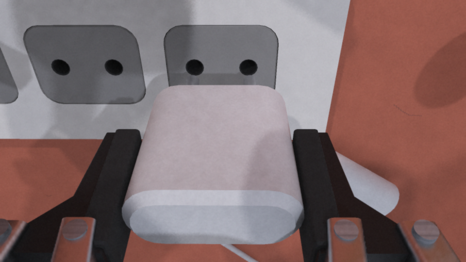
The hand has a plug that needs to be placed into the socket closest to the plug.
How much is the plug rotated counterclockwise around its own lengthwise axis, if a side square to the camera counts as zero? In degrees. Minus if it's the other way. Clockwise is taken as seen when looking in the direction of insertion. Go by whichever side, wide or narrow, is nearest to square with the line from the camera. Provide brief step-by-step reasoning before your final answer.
Across its leading end, its midline runs from (186, 80) to (256, 80)
Square to the camera, that would run from (186, 77) to (255, 82)
So it's rolled about 4° counterclockwise
Answer: +4
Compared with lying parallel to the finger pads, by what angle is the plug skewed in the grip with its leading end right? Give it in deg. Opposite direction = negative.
0
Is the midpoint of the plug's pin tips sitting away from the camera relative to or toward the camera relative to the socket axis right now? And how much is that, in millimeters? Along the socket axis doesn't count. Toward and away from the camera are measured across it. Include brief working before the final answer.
Leading end at (221, 80), socket at (221, 67)
Gap along the axis ≈ 9.0 mm
Pushed straight in, it lands at (222, 66)
Its miss has a component of 0.7 px toward the camera
Scale that way ≈ 2.52 px/mm
Offset = 0.7 / 2.52 = 0.3 mm
Answer: Toward, 0.3 mm
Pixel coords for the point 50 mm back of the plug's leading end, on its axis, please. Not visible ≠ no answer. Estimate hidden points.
(214, 190)
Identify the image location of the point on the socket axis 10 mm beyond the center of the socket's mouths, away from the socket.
(220, 82)
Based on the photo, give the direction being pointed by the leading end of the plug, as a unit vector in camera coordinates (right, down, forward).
[0.01, -0.63, 0.78]
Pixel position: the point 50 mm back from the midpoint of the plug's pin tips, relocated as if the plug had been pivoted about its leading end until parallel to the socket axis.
(214, 190)
